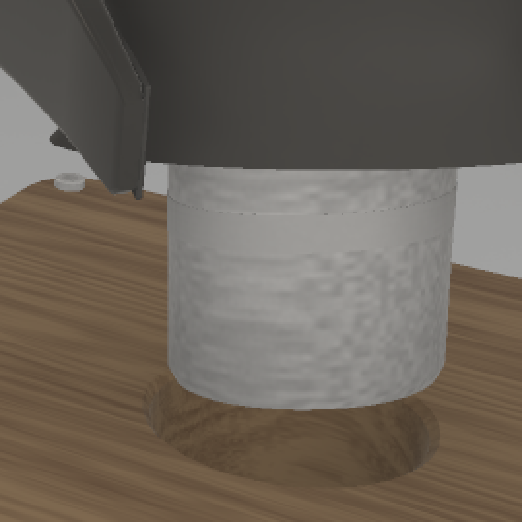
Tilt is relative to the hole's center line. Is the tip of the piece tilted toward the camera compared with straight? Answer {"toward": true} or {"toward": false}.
{"toward": true}
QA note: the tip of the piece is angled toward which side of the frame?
Right
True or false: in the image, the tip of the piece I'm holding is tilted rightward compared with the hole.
True
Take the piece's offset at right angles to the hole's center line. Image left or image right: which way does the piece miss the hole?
Image right
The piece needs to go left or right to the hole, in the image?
Left
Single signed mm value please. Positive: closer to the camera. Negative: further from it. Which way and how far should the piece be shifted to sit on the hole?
0.9
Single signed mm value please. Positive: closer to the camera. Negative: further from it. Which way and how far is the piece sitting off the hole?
-0.9
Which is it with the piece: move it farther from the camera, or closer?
Move it closer to the camera, 0.9 mm.
